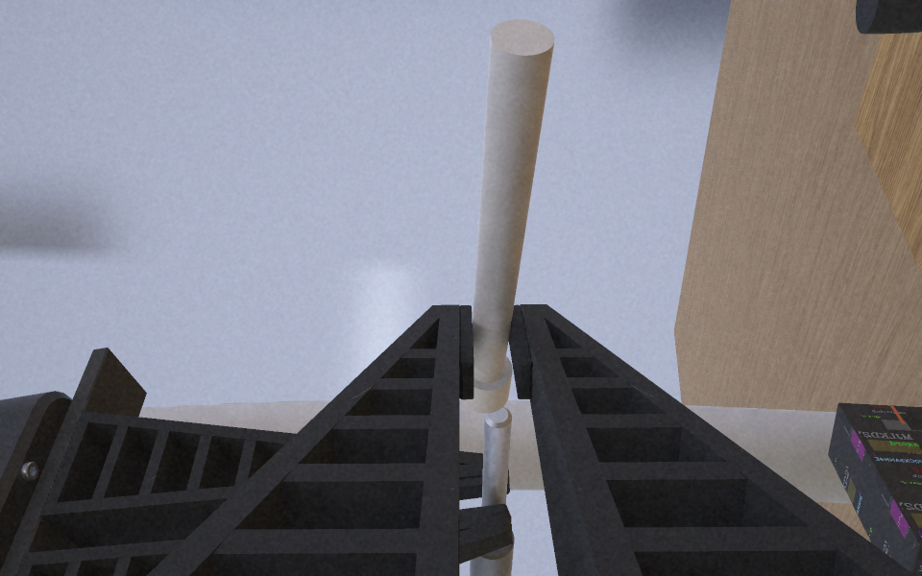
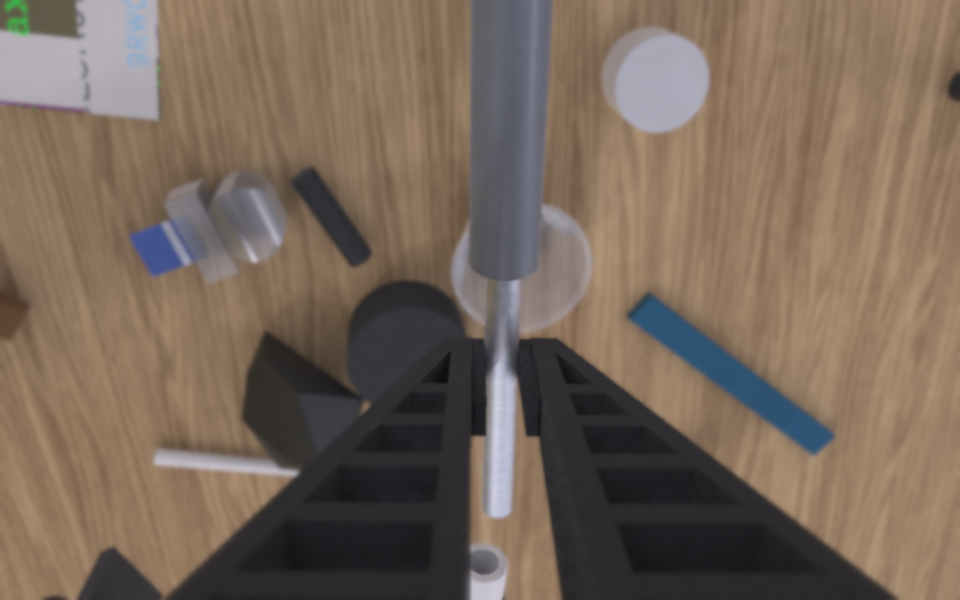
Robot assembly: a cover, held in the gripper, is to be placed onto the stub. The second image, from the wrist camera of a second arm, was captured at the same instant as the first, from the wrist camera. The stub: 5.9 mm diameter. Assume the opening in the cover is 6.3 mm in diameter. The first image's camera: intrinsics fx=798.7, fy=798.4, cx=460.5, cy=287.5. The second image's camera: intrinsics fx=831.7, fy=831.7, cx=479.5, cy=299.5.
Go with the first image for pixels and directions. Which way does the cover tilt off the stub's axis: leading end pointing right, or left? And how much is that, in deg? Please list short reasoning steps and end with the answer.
Leading end at [484, 392]
50 mm back along its center line: [503, 213]
If it were straight, that would be at [489, 195]
The difference has a component of 14.8 px right
At about 6.55 px/mm, that's 14.8 / 6.55 = 2.3 mm
Its tail end leans asin(2.3 / 50) = 3° that way, so its leading end points left
Final answer: 3 degrees left

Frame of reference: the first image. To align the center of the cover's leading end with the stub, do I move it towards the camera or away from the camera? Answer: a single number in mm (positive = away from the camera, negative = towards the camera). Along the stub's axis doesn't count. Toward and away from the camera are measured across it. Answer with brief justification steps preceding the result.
The first image: leading end at [484, 392], stub at [498, 414]
The second image: leading end at [483, 561], stub at [496, 509]
Let g be the gap along the axis, d the offset away from the first image's camera, and s the offset to the right in the first image
s ≈ -3.0 mm
In the first image it looks 4.1 mm out along the axis: 0.59 g + 0.81 d + 0.01 s = 4.1
In the second image it looks 10.1 mm out along the axis: 0.72 g - 0.07 d - 0.69 s = 10.1
Solving: g = 10.9 mm, d = -2.8 mm
Final answer: +2.8

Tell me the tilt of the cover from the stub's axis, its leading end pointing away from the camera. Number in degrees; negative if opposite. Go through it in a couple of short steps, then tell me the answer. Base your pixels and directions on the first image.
Leading end at [484, 392]
50 mm back along its center line: [503, 213]
If it were straight, that would be at [489, 195]
The difference has a component of 16.4 px towards the camera
At about 4.16 px/mm, that's 16.4 / 4.16 = 3.9 mm
Its tail end leans asin(3.9 / 50) = 4° that way, so its leading end points away from the camera
Final answer: +4
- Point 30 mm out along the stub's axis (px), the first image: [502, 318]
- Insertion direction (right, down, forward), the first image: [0.00, 0.70, 0.71]
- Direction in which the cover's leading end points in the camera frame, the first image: [-0.04, 0.64, 0.76]
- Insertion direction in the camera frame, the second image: [0.01, -0.87, -0.50]
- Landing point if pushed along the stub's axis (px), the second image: [484, 521]
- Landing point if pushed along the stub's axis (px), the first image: [483, 424]
